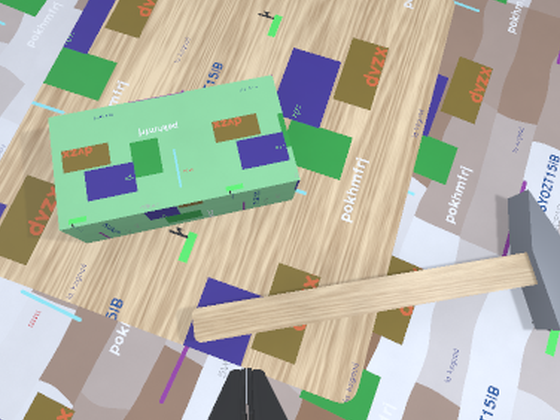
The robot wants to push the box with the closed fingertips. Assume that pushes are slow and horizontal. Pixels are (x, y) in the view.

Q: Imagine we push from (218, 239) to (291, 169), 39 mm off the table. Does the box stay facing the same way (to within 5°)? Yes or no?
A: No
